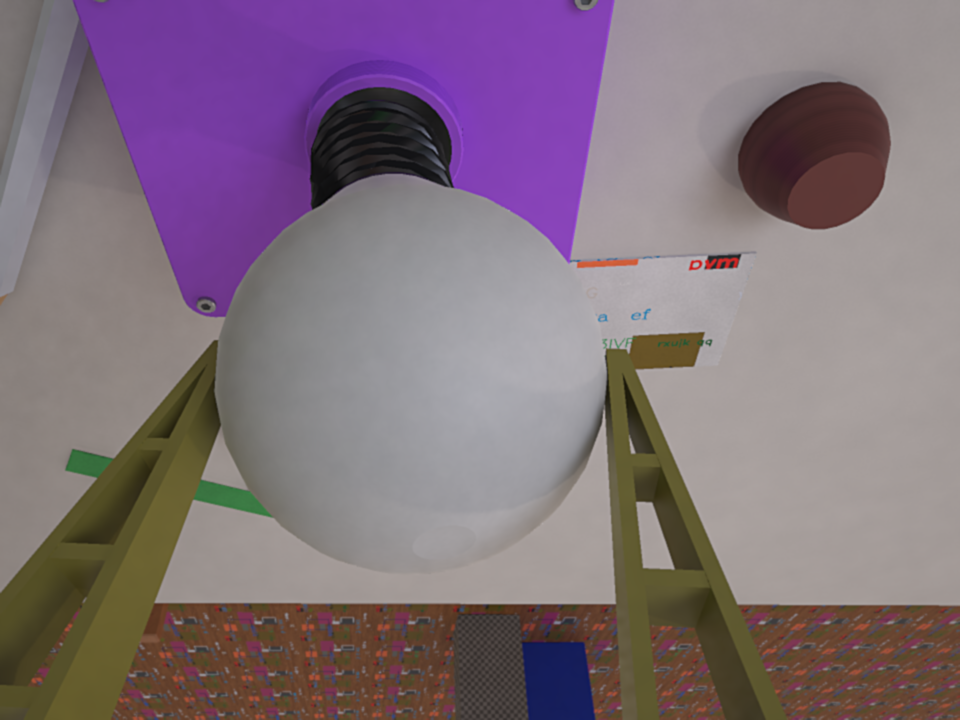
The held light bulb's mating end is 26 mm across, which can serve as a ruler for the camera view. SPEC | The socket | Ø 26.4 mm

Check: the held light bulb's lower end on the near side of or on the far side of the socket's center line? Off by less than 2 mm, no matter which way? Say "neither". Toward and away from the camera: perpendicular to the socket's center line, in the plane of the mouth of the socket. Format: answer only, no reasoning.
neither

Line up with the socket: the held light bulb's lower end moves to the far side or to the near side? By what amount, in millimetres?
near side, 0.3 mm

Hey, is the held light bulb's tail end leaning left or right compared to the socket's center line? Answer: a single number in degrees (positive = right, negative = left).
8

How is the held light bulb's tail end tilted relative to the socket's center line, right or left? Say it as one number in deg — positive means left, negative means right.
-8

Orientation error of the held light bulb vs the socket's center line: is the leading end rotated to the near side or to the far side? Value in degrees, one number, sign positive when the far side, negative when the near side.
3

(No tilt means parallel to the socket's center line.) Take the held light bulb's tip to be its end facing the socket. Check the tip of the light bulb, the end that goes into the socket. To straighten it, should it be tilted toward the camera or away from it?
Toward the camera

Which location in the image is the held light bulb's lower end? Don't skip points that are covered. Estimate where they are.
(377, 159)

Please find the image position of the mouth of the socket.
(384, 150)

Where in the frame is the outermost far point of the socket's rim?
(380, 205)

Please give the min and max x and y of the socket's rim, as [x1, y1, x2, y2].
[315, 87, 451, 205]

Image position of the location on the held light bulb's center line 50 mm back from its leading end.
(408, 340)

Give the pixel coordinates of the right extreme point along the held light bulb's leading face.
(437, 162)

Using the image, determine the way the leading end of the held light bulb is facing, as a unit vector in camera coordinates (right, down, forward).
[-0.19, -0.72, 0.67]

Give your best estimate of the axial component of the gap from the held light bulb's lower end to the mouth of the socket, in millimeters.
2.9 mm

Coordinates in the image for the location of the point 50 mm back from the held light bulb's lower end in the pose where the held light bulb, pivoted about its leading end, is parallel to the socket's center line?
(362, 352)

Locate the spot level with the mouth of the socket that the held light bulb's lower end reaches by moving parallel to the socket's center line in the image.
(377, 151)
